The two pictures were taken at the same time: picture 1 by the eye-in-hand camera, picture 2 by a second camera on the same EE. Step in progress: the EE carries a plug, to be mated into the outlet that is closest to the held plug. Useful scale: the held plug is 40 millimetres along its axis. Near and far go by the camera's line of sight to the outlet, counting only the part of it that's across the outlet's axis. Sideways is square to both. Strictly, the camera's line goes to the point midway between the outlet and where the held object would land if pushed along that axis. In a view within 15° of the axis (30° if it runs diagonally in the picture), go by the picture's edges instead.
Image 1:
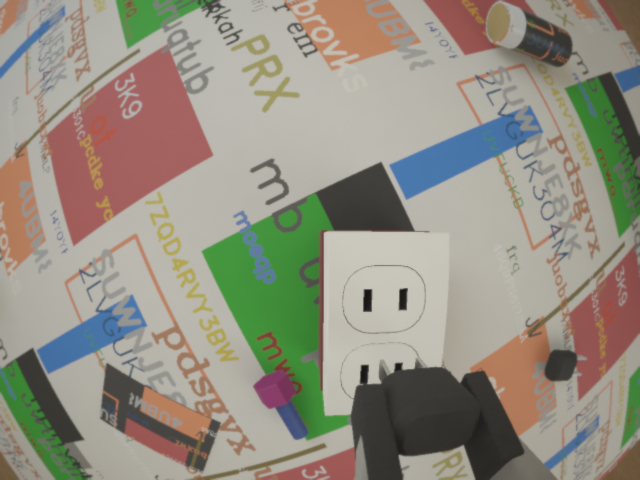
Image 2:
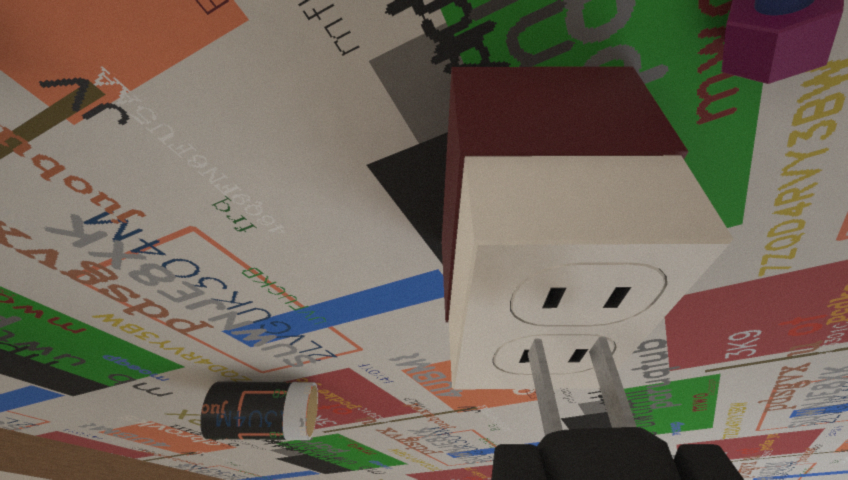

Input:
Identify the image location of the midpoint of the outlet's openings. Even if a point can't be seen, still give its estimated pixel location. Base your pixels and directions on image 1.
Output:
[381, 373]
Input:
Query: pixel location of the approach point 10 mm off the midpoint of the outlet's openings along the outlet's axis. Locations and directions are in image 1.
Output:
[387, 385]
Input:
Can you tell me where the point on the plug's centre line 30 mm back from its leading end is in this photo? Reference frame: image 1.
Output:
[427, 412]
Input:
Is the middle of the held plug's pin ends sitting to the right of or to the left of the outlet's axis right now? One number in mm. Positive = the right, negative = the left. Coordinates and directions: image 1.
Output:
+6.5
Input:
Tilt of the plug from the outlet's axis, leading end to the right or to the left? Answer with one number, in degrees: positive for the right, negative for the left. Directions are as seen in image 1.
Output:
+1
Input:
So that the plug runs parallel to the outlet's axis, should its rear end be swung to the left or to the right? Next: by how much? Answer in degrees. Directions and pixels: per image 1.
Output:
right, 1°
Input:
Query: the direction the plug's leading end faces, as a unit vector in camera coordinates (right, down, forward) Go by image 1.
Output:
[0.03, -0.02, 1.00]
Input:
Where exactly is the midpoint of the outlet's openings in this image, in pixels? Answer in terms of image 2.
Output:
[585, 298]
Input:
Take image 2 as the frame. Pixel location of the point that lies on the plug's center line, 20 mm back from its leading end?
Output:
[595, 453]
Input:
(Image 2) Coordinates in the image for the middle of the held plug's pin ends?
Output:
[565, 343]
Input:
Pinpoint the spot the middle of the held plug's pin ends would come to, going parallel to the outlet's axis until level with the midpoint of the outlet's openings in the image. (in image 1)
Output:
[393, 358]
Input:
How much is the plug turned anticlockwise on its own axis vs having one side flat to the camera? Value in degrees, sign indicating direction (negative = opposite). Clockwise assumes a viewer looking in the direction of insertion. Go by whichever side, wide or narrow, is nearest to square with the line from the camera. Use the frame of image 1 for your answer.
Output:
-33
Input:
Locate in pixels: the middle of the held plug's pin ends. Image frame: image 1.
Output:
[398, 366]
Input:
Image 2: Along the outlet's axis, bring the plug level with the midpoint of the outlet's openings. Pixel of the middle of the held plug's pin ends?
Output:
[557, 312]
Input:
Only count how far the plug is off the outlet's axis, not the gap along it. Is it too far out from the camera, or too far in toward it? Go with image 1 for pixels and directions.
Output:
Too far in toward the camera, 2.7 mm.
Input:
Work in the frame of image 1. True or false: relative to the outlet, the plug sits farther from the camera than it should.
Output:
False
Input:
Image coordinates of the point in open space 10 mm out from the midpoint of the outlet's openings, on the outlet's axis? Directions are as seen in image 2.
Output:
[598, 344]
